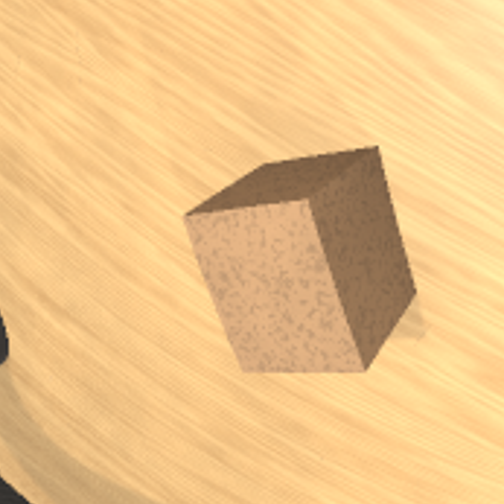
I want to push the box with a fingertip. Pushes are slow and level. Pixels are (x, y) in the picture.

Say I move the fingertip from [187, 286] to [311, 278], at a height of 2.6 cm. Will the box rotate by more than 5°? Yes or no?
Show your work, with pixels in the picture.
In the picture, it goes mostly right.
The center of mass is at [306, 258]. Projected to the push's height, it's at [310, 255].
The push's line passes below the center of mass.
Pushing right, below the center of mass, turns it counterclockwise.
Answer: Yes
